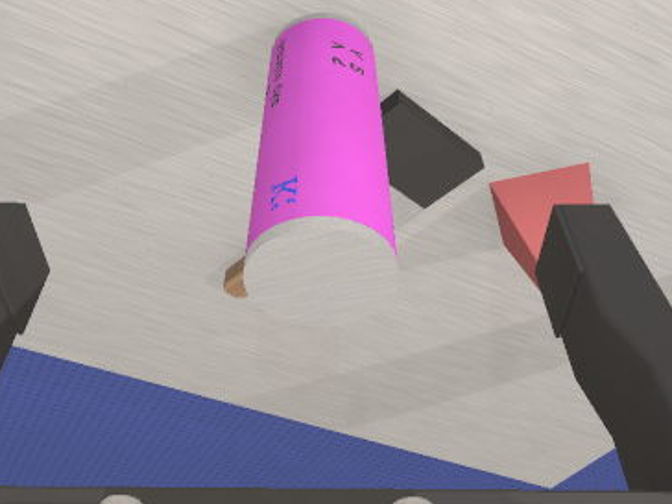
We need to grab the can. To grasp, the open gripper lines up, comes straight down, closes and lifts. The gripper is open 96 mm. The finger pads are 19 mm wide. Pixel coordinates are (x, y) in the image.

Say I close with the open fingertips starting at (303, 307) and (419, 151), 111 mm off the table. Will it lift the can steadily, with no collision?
Yes
